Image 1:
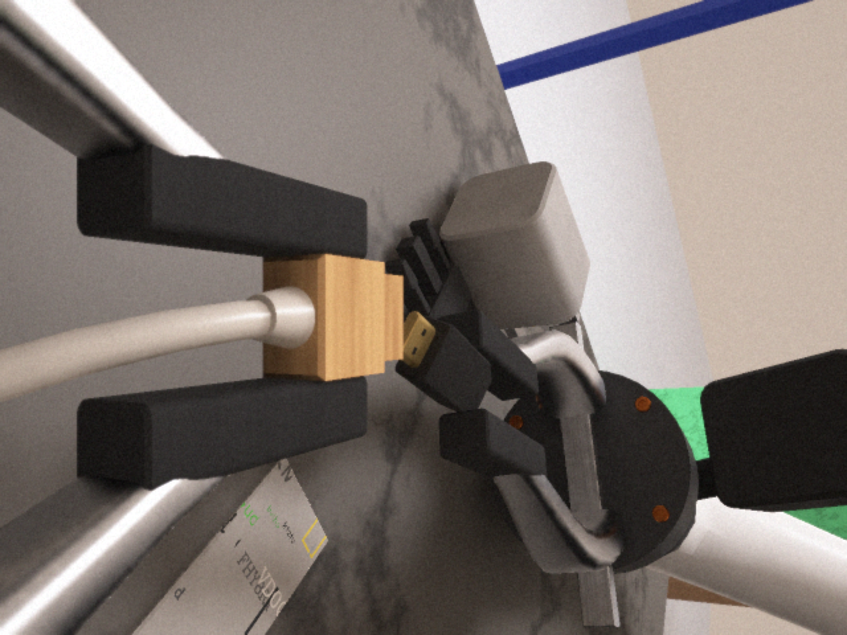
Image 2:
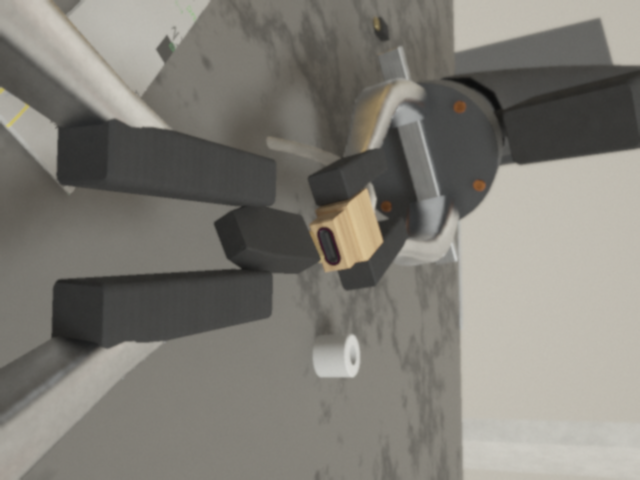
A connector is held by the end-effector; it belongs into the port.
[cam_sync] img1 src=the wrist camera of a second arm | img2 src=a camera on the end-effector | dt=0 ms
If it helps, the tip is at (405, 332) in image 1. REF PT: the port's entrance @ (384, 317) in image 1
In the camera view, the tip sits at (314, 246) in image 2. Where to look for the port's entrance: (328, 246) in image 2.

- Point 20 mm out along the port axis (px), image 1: (439, 317)
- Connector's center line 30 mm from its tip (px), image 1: (470, 388)
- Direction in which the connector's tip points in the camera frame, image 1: [-0.42, -0.40, -0.81]
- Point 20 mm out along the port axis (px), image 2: (295, 278)
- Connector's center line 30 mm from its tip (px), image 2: (237, 236)
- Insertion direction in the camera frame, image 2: [0.38, -0.33, 0.87]
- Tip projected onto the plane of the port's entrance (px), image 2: (325, 237)
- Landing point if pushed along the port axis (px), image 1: (384, 332)

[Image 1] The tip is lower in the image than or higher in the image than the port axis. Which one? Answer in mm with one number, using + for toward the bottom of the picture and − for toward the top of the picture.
2

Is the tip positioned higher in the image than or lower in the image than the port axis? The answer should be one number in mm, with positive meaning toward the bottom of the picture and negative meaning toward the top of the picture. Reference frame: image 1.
2

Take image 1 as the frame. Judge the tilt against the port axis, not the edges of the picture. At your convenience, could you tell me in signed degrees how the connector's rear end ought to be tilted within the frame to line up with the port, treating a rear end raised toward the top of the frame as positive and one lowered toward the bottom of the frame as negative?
+24°

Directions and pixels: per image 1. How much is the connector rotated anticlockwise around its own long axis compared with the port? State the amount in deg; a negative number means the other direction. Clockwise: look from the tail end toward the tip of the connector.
18

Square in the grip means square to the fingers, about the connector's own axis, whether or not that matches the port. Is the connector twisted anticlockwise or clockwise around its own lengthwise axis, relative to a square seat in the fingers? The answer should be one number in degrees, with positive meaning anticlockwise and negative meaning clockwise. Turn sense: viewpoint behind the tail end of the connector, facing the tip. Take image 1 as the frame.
30

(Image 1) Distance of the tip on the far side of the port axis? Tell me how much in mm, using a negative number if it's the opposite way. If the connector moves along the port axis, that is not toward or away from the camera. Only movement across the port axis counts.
0

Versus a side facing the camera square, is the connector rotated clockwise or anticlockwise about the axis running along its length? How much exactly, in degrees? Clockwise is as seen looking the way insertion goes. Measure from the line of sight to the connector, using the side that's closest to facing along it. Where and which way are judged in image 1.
Clockwise, 17 degrees
